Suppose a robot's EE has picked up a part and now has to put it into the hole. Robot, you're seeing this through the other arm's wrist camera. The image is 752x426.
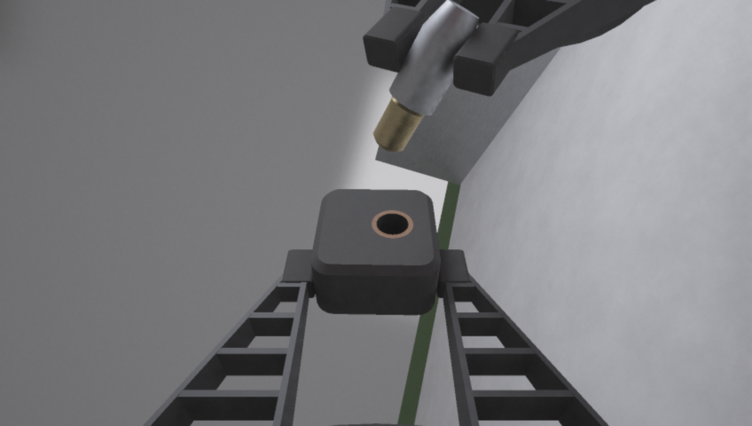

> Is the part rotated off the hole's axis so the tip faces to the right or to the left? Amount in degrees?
26° left
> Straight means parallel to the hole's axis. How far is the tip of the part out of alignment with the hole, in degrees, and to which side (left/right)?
26 degrees, left
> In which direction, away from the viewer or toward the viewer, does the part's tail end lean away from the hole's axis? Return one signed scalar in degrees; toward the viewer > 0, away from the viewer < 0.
-6
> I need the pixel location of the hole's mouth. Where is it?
(392, 223)
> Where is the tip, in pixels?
(386, 144)
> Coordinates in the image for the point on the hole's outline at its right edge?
(408, 224)
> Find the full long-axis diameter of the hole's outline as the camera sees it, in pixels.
32
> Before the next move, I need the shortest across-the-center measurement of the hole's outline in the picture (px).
22
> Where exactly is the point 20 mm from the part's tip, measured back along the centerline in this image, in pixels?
(422, 80)
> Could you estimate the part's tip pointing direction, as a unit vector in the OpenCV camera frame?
[-0.45, 0.73, 0.52]
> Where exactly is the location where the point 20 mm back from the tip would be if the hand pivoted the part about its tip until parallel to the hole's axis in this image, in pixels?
(387, 74)
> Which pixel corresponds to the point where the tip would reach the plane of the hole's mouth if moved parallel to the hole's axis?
(384, 222)
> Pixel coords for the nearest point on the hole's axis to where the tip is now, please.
(395, 146)
